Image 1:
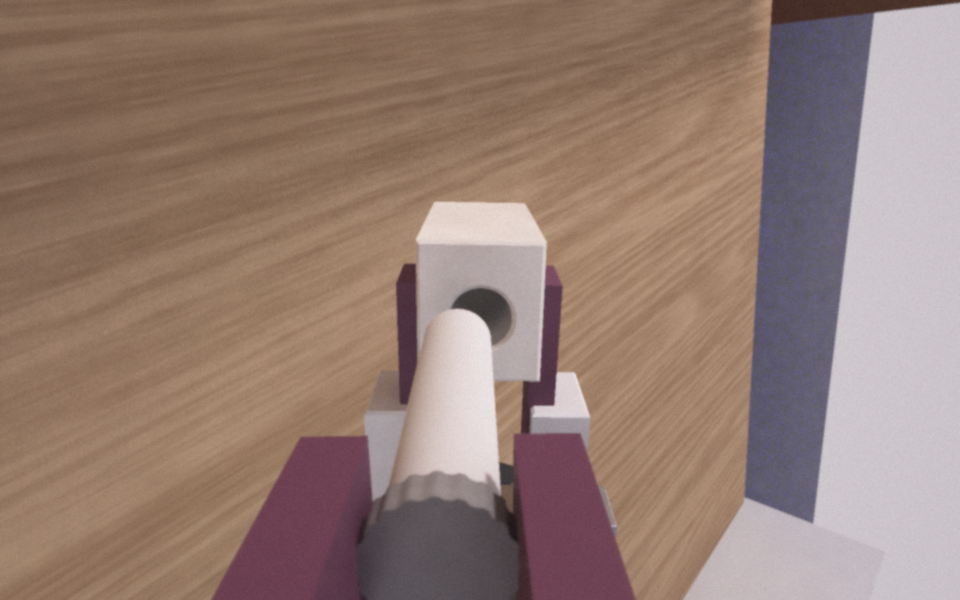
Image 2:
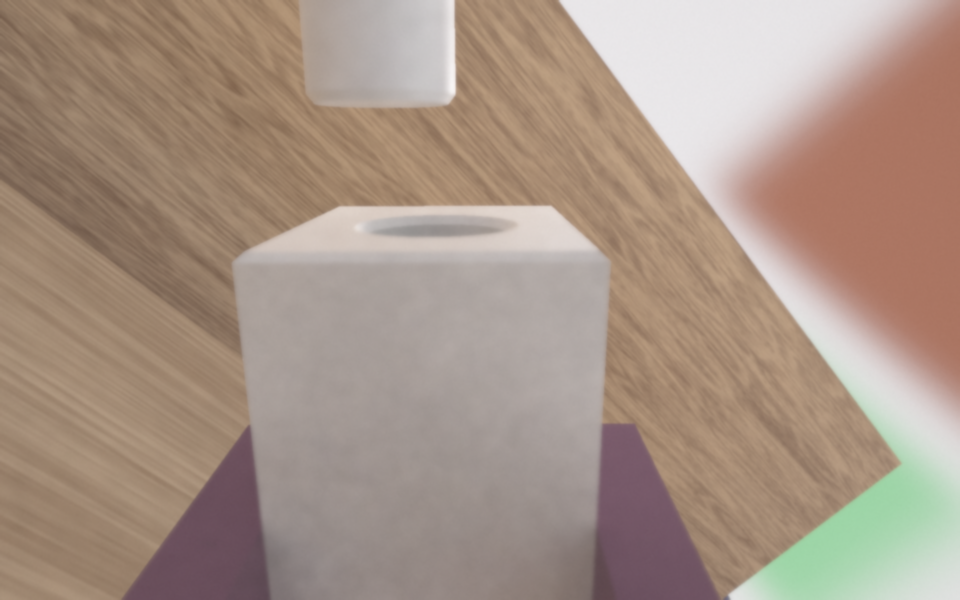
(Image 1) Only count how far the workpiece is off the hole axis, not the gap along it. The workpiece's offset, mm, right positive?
-6 mm

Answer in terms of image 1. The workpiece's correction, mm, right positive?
6 mm

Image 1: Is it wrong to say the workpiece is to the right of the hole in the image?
Yes

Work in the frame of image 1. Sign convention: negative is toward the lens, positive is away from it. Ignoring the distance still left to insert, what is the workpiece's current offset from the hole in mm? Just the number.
1

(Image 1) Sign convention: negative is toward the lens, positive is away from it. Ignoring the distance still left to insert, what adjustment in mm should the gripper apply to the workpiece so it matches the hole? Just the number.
-1
